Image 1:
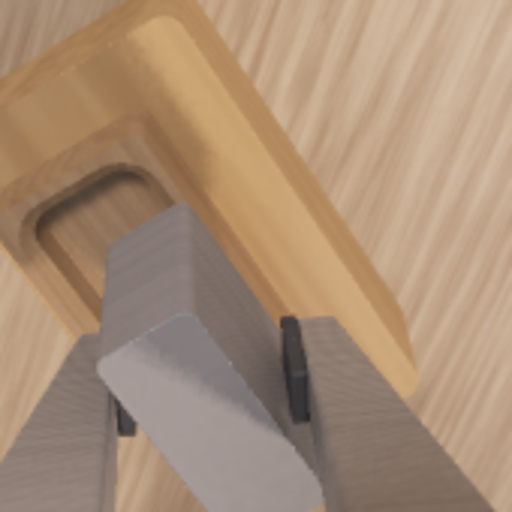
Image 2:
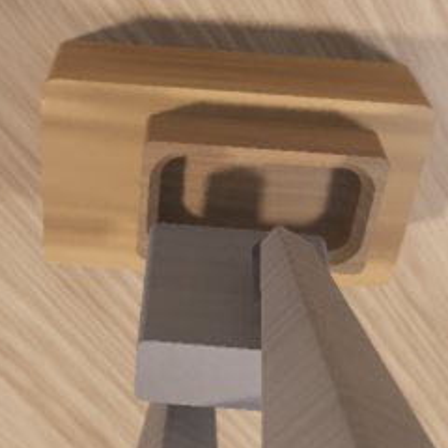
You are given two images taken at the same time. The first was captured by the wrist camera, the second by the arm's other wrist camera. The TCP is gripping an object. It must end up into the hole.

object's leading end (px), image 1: (206, 309)
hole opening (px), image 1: (148, 296)
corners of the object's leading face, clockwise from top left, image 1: (101, 248), (185, 197), (307, 367), (226, 412)
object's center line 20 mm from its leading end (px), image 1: (211, 387)
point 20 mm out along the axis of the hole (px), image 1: (139, 373)
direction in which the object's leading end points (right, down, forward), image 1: [-0.05, -0.37, 0.93]
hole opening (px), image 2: (257, 211)
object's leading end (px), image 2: (233, 258)
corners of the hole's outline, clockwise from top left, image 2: (161, 159), (368, 174), (348, 259), (155, 244)
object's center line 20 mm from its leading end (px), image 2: (236, 333)
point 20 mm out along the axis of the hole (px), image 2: (265, 276)
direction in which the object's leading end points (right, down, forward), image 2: [0.07, -0.58, 0.81]
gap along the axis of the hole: 4.9 mm
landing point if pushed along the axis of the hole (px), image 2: (232, 243)
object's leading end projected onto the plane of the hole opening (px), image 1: (207, 291)

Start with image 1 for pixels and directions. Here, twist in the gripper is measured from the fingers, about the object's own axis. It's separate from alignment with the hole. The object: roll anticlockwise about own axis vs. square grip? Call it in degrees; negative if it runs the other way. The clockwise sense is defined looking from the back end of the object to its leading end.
29

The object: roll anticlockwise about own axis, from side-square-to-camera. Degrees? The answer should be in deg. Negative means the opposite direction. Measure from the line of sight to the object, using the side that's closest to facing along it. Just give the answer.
30

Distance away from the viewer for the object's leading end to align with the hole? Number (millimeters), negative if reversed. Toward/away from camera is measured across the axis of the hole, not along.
1.5

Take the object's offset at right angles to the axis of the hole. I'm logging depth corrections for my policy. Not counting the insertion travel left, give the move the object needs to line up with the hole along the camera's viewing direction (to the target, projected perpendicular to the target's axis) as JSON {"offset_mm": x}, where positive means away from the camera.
{"offset_mm": 1.5}

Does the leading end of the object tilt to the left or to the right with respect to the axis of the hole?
left
